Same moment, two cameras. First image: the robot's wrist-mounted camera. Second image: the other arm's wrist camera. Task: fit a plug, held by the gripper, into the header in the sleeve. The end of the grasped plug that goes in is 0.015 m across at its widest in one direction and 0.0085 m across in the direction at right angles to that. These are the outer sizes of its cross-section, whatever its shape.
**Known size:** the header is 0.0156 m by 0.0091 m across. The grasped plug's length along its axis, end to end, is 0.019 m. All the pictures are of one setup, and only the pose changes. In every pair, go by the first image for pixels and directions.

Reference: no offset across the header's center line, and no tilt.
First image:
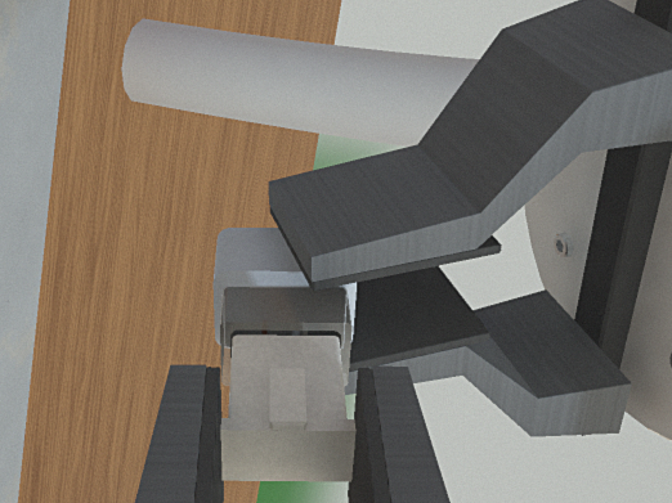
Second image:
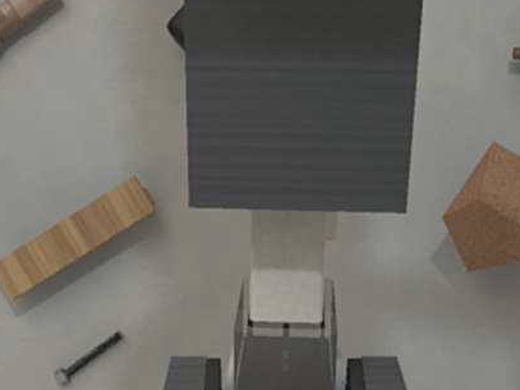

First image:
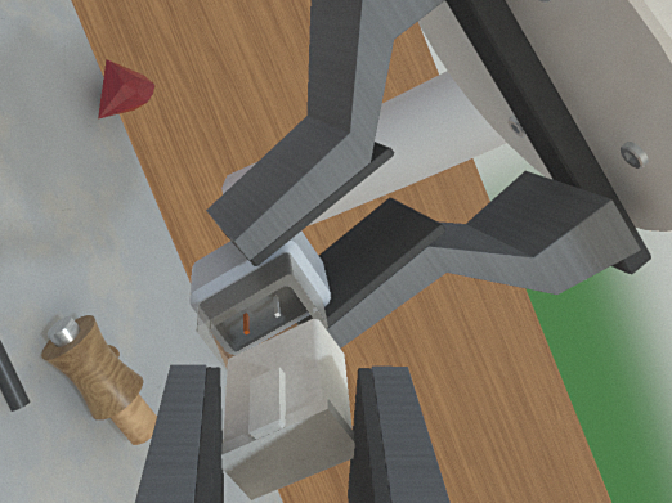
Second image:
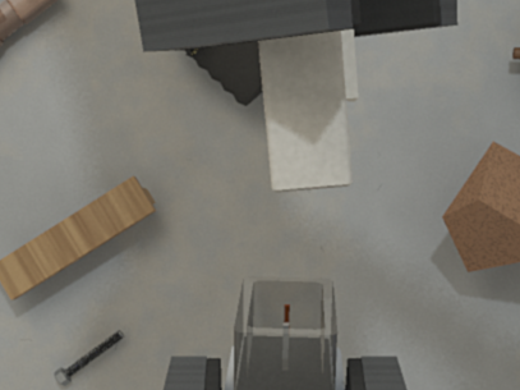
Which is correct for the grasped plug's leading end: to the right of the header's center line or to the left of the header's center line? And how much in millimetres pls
Right, 3 mm

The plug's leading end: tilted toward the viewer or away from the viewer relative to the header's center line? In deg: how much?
Toward, 9°

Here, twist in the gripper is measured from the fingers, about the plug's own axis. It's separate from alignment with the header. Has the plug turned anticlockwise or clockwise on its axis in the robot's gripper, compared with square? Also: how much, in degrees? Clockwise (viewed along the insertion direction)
Anticlockwise, 32°

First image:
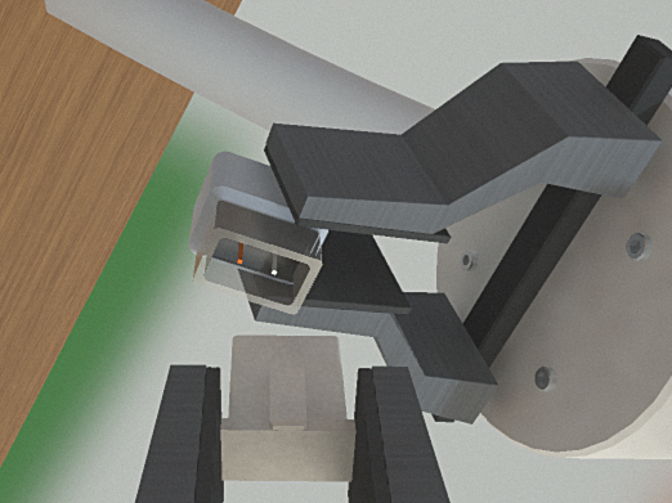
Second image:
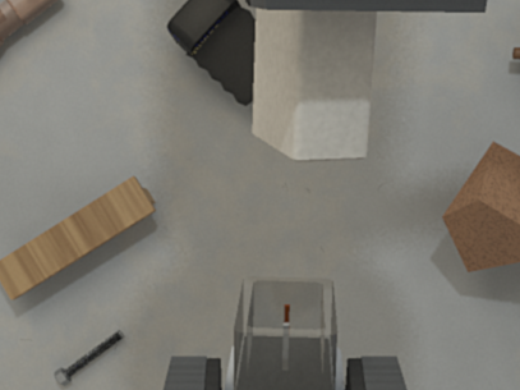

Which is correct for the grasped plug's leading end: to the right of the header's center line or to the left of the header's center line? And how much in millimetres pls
Right, 4 mm

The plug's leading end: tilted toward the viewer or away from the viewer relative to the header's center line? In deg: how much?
Away, 1°

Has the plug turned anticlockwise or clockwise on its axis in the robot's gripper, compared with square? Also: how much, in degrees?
0°

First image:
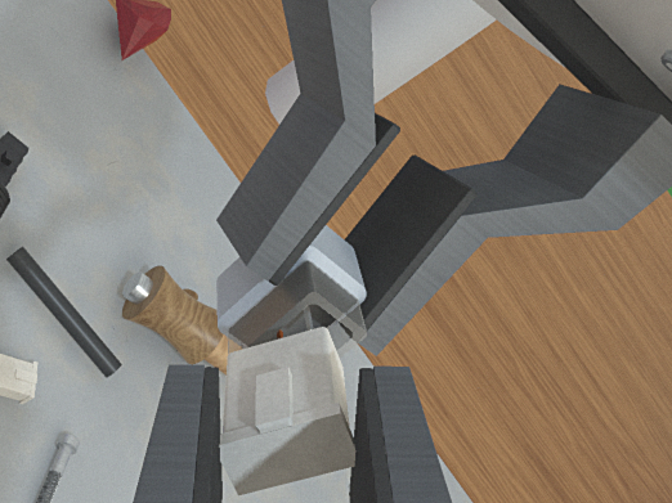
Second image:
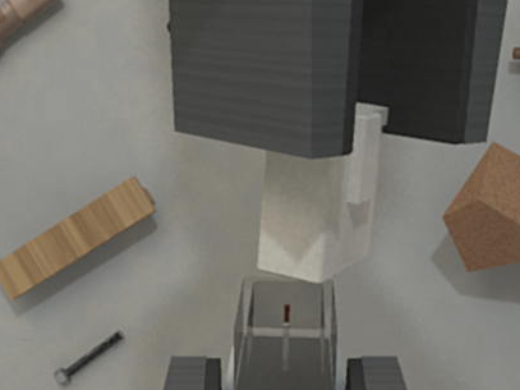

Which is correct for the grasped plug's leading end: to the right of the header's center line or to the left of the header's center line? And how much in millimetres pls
Left, 2 mm

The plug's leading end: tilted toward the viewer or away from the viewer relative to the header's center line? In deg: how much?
Away, 1°

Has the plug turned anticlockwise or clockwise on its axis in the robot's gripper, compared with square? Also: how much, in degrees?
Anticlockwise, 20°

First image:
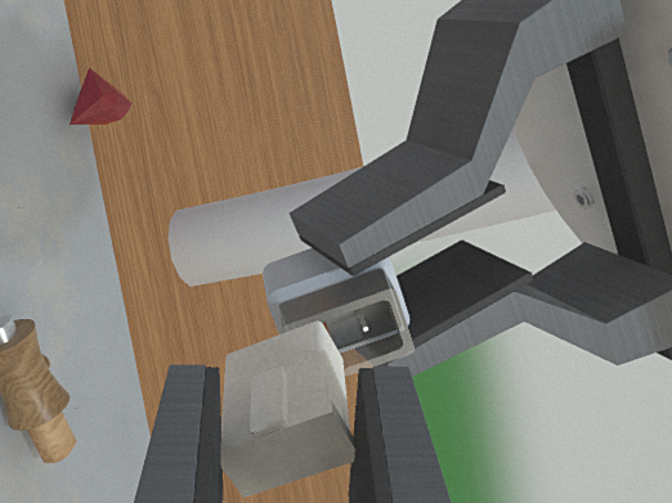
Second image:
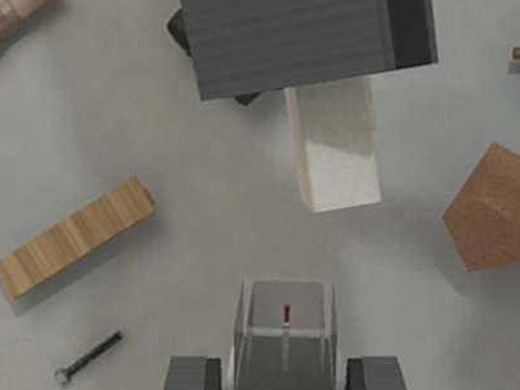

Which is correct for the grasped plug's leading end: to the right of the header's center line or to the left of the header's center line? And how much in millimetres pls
Left, 10 mm

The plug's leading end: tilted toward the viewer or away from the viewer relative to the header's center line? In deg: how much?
Toward, 11°

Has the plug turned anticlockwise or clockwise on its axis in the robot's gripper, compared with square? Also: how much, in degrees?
Anticlockwise, 26°
